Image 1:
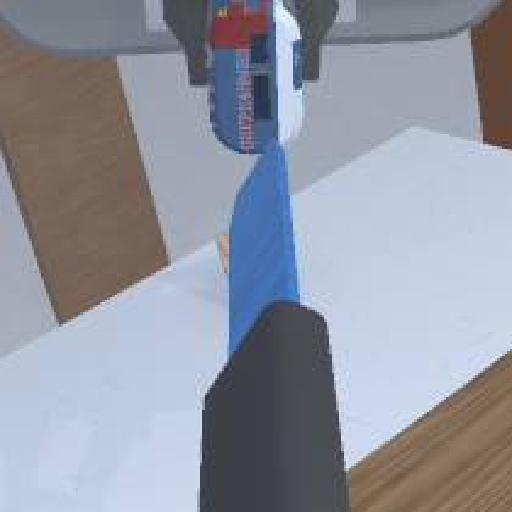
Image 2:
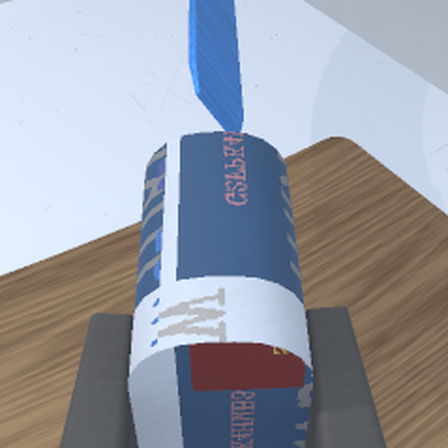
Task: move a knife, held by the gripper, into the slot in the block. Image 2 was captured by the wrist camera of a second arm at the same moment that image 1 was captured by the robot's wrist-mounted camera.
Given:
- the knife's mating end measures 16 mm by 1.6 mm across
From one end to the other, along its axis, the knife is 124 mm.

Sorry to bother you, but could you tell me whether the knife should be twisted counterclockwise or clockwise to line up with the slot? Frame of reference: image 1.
Counterclockwise

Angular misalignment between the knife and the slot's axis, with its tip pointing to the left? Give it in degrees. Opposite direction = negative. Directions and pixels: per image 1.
0

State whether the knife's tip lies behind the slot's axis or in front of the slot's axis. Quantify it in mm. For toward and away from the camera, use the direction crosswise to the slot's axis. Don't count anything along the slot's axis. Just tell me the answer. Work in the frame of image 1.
6 mm behind

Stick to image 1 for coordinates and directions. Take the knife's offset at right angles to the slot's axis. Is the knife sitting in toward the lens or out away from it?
out

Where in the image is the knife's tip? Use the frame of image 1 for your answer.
(256, 167)

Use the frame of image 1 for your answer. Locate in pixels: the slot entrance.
(261, 78)

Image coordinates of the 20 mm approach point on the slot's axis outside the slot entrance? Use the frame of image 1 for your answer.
(263, 119)

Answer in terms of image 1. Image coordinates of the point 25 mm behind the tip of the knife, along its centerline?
(259, 240)

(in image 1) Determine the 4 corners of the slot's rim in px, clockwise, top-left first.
(250, 34), (268, 33), (271, 120), (254, 121)

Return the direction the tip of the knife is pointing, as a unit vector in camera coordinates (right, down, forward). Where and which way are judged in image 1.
[0.03, -0.42, 0.91]

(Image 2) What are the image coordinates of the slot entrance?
(208, 207)

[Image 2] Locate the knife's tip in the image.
(217, 118)

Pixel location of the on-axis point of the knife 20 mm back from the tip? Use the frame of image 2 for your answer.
(215, 53)

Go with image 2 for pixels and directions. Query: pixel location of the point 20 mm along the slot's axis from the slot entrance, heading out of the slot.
(206, 118)

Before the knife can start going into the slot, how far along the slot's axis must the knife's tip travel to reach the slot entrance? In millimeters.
27 mm

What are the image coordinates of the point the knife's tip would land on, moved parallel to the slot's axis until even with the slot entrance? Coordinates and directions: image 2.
(221, 235)

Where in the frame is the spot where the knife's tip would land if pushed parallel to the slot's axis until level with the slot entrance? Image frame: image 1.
(253, 105)

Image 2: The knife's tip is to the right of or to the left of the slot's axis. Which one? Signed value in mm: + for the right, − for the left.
2

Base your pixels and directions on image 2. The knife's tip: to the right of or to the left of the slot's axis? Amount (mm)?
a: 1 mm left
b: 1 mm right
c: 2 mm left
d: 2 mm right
d

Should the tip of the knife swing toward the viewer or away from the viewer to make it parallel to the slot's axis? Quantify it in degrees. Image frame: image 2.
0 degrees
